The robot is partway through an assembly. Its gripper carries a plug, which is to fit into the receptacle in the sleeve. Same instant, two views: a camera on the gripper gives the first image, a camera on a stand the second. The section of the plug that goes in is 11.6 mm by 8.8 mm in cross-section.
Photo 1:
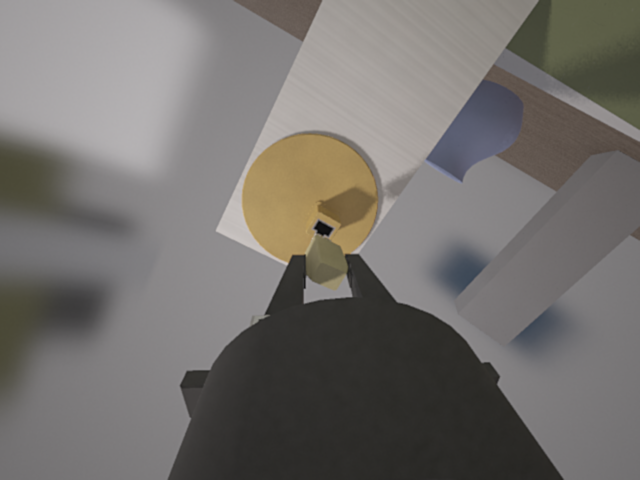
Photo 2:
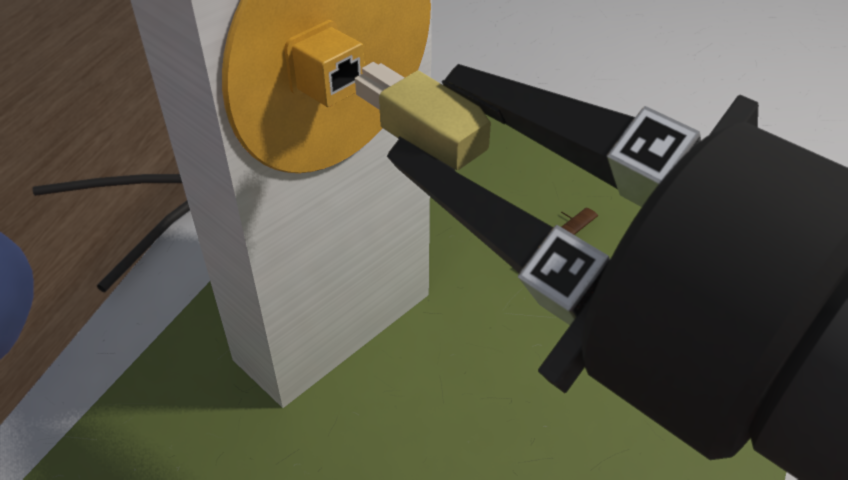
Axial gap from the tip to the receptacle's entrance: 12 mm
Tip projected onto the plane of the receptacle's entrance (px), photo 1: [320, 233]

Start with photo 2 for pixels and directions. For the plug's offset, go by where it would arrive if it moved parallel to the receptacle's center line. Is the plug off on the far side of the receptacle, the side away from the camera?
No
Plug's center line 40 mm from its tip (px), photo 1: [327, 269]
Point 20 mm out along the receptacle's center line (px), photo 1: [325, 240]
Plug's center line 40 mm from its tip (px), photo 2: [455, 134]
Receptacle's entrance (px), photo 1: [323, 228]
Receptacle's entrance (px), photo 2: [345, 75]
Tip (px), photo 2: [368, 78]
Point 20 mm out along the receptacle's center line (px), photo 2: [385, 99]

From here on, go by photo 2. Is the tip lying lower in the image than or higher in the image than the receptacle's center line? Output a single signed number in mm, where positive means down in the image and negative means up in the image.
-3

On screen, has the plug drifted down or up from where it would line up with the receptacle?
Up

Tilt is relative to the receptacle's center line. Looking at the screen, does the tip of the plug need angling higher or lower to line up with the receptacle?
Lower

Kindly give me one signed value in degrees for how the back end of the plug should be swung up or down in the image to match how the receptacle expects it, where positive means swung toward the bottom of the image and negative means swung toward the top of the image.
-2°
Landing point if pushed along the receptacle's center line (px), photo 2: [344, 65]
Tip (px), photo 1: [321, 240]
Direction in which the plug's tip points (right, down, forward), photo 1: [-0.07, -0.40, 0.91]

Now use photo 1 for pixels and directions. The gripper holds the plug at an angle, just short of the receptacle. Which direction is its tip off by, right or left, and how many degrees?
Left, 2 degrees

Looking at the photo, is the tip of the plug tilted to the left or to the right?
To the left.
